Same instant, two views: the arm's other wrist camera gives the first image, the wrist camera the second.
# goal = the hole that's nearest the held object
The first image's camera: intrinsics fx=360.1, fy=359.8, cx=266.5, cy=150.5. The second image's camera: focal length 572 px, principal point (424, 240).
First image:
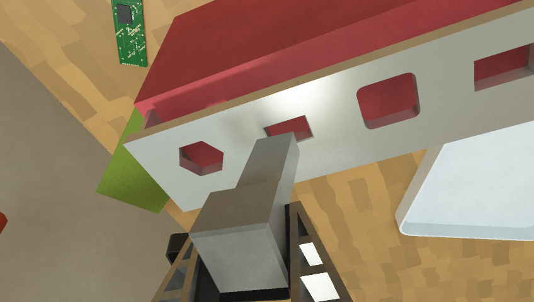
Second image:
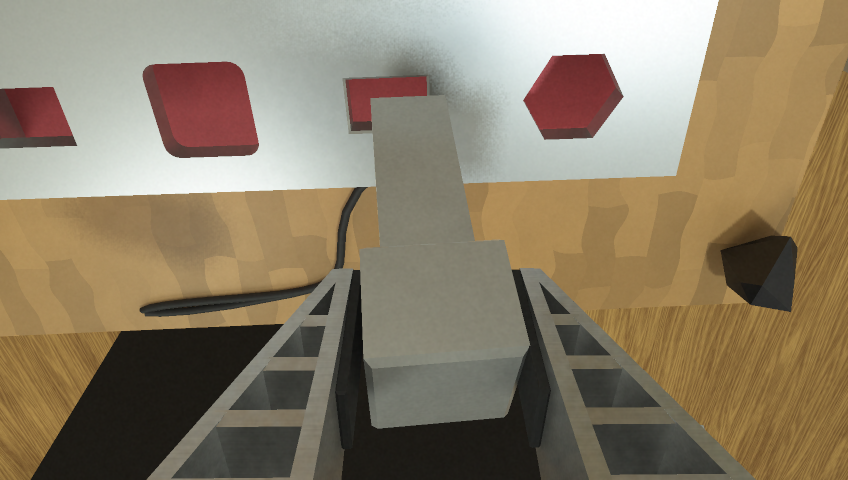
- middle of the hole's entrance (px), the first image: (288, 133)
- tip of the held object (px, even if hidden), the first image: (278, 145)
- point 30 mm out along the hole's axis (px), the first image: (291, 186)
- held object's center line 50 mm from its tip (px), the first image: (252, 225)
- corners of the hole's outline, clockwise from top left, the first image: (263, 128), (304, 116), (313, 137), (273, 148)
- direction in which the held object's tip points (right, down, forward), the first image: [0.18, -0.48, 0.86]
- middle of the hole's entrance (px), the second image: (387, 105)
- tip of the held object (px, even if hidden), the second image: (407, 113)
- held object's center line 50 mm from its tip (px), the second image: (433, 309)
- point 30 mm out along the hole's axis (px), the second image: (381, 166)
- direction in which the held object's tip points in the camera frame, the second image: [-0.10, -0.76, 0.64]
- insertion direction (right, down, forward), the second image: [-0.01, -0.56, 0.83]
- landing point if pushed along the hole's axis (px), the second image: (407, 103)
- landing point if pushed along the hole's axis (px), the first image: (278, 136)
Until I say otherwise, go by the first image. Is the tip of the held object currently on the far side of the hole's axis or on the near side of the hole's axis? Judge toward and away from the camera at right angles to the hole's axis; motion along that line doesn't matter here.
far side
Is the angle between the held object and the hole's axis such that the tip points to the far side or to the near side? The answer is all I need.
far side
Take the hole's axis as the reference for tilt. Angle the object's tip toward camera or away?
toward
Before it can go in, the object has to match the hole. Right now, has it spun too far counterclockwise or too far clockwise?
clockwise
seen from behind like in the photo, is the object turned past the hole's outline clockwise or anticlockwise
clockwise
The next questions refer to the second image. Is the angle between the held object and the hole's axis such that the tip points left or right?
left
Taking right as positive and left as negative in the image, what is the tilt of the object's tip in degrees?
-6°
